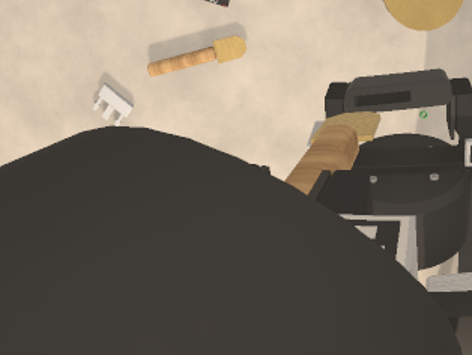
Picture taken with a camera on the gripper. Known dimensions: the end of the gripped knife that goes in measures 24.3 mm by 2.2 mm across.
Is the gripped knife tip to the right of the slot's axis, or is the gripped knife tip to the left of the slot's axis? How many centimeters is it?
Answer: 0.9 cm left
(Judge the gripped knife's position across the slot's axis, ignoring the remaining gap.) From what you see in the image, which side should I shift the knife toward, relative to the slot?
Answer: The right
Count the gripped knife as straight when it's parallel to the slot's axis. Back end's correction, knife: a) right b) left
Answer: a
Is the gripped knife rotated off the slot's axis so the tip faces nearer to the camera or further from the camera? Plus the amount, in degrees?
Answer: 1° nearer
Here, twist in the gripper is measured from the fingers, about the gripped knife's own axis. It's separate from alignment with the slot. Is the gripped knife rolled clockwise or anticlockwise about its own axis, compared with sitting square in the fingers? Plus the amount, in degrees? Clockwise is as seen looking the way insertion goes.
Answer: 6° anticlockwise
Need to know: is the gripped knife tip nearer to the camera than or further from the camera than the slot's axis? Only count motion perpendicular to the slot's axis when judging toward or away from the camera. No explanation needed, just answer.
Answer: further
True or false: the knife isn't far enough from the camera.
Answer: False
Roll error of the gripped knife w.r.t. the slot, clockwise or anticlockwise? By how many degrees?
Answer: 1° anticlockwise
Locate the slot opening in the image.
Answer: (382, 99)
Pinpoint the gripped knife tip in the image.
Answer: (356, 113)
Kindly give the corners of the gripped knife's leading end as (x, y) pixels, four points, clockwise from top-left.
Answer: (344, 113), (368, 111), (369, 113), (344, 115)
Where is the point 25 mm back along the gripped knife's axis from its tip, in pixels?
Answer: (345, 132)
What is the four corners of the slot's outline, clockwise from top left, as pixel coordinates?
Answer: (353, 96), (410, 90), (411, 101), (355, 106)
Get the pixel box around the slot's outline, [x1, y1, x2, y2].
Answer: [353, 90, 411, 106]
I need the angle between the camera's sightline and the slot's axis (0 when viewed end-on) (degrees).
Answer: 16
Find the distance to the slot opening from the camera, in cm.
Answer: 20.2 cm
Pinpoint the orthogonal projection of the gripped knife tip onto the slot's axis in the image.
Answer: (380, 105)
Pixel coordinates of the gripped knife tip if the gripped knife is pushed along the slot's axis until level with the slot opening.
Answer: (359, 106)
